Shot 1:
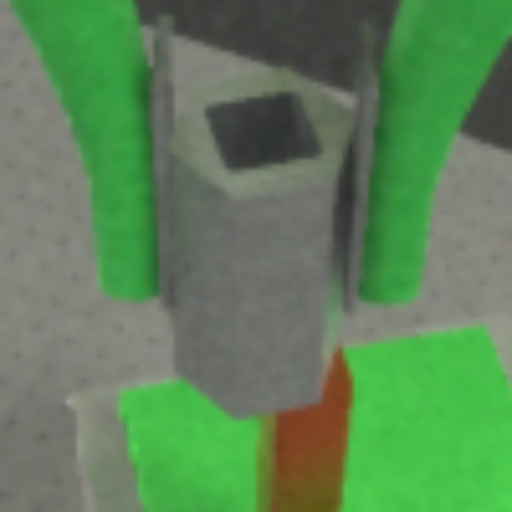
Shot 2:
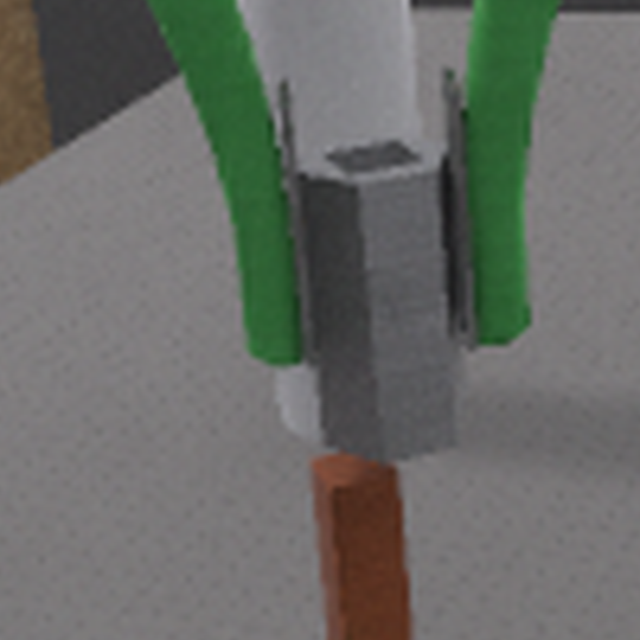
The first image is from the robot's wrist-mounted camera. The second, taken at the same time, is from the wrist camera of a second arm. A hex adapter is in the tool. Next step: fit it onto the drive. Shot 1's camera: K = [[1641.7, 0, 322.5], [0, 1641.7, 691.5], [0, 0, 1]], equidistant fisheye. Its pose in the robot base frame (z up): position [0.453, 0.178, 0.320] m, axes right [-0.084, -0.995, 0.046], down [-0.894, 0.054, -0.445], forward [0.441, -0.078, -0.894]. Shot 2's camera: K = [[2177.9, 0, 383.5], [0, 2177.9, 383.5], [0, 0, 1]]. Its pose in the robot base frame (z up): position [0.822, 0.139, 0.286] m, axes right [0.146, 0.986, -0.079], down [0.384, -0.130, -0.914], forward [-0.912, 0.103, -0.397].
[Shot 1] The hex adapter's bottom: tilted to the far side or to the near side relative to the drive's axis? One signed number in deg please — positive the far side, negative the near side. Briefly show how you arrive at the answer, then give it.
Bottom at [257, 356]
30 mm back along its center line: [261, 176]
If it were straight, that would be at [261, 176]
The difference has a component of 0.0 px to the near side
At about 6.93 px/mm, that's 0.0 / 6.93 = 0.0 mm
Its upper end leans asin(0.0 / 30) = 0° that way
So: 0

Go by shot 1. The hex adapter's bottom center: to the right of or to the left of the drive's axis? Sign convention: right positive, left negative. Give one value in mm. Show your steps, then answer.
Bottom at [257, 356], drive at [306, 364]
Gap along the axis ≈ 3.4 mm
Pushed straight on, it lands at [256, 374]
Its miss has a component of 49.3 px left
Scale that way ≈ 8.47 px/mm
Offset = 49.3 / 8.47 = 5.8 mm
So: -5.8

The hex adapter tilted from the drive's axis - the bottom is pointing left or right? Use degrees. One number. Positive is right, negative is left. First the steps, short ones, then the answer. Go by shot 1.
Bottom at [257, 356]
30 mm back along its center line: [261, 176]
If it were straight, that would be at [261, 176]
The difference has a component of 0.0 px right
At about 9.85 px/mm, that's 0.0 / 9.85 = 0.0 mm
Its upper end leans asin(0.0 / 30) = 0° that way
So: 0

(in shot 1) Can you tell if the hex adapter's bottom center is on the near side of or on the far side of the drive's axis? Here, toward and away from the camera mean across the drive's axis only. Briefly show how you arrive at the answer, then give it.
Shot 1: bottom at [257, 356], drive at [306, 364]
Shot 2: bottom at [396, 432], drive at [353, 466]
Let g be the gap along the axis, d the offset away from shot 1's camera, and s the offset to the right in shot 1
s ≈ -5.8 mm
In shot 1 it looks 0.5 mm out along the axis: 0.61 g + 0.79 d + 0.02 s = 0.5
In shot 2 it looks 3.8 mm out along the axis: 0.9 g - 0.43 d = 3.8
Solving: g = 3.4 mm, d = -1.8 mm
So: near side
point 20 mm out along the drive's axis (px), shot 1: [313, 252]
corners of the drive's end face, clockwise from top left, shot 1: [258, 341], [334, 327], [355, 388], [277, 402]
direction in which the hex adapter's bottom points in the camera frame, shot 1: [-0.05, 0.45, 0.89]
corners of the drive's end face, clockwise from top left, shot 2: [307, 459], [377, 444], [401, 473], [329, 488]
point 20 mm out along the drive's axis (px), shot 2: [340, 320]
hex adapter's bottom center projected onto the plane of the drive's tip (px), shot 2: [398, 456]
